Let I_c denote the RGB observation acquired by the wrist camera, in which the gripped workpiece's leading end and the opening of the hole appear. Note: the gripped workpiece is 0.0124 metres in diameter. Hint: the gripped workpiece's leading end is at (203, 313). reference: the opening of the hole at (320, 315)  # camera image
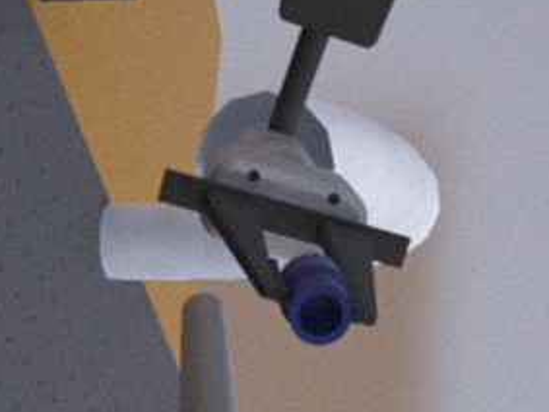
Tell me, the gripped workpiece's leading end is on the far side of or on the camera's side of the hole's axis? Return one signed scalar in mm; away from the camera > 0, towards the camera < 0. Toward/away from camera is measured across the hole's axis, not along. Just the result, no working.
-7.4
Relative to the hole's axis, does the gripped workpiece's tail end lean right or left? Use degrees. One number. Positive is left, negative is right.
-0.7
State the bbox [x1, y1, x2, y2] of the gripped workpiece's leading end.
[181, 292, 224, 334]
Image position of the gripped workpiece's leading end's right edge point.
(224, 309)
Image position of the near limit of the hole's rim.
(317, 294)
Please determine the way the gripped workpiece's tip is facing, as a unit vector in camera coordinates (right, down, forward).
[-0.05, -0.39, 0.92]
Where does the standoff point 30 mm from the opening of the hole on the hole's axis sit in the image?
(334, 351)
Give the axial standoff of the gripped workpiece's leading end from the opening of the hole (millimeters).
0.2
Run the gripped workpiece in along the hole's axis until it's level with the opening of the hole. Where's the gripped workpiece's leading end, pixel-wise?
(203, 313)
